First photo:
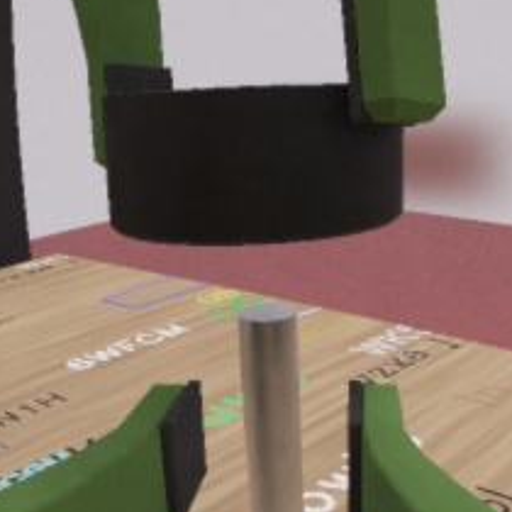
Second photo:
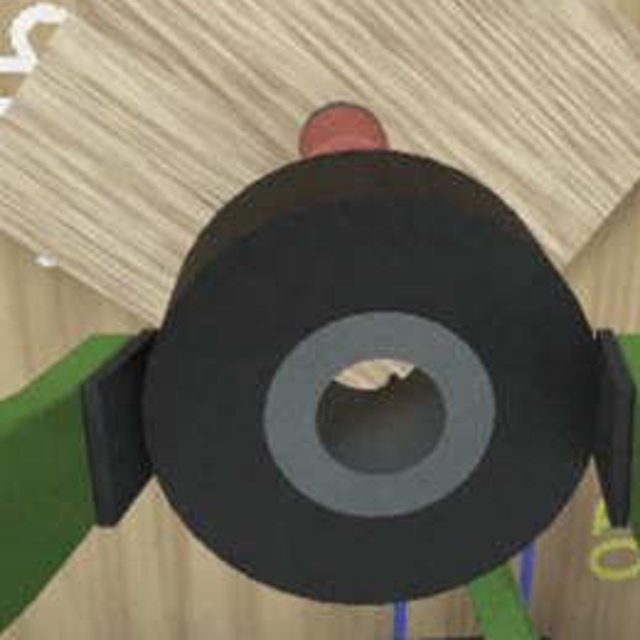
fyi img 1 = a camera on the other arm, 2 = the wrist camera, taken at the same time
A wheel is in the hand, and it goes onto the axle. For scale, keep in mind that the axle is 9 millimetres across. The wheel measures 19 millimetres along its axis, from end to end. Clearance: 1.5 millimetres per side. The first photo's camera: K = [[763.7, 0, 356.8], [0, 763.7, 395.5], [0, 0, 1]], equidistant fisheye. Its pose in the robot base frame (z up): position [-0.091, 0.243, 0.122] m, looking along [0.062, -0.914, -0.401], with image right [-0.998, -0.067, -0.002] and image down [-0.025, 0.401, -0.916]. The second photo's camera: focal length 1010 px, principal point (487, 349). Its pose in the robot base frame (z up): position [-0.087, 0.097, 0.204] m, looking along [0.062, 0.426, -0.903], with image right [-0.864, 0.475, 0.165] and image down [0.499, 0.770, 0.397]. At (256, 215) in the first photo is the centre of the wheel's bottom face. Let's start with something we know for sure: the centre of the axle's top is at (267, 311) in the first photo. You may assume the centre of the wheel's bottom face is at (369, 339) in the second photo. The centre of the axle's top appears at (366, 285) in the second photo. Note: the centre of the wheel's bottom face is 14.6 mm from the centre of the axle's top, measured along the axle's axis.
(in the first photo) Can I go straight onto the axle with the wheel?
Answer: Yes. It's lined up and straight, so slide it straight on.
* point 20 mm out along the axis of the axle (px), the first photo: (262, 178)
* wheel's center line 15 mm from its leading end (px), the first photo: (253, 111)
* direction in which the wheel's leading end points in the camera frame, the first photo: [0.00, 0.92, 0.40]
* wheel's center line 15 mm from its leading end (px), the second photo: (379, 401)
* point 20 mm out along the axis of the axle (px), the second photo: (378, 351)
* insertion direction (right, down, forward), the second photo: [-0.17, -0.40, 0.90]
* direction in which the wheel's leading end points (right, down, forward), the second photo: [-0.16, -0.40, 0.90]
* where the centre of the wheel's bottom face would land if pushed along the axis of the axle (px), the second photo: (362, 292)
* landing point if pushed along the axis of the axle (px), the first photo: (260, 312)
